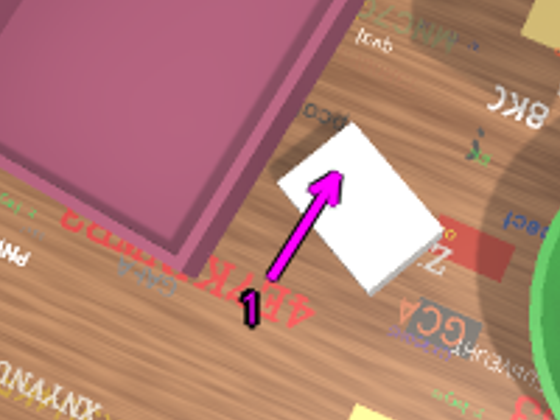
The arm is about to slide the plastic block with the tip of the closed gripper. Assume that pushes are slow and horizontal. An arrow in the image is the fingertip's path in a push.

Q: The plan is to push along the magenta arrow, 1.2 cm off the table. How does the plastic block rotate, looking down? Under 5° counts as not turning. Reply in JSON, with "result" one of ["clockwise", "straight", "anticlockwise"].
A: {"result": "clockwise"}

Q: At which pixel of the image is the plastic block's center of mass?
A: (361, 211)
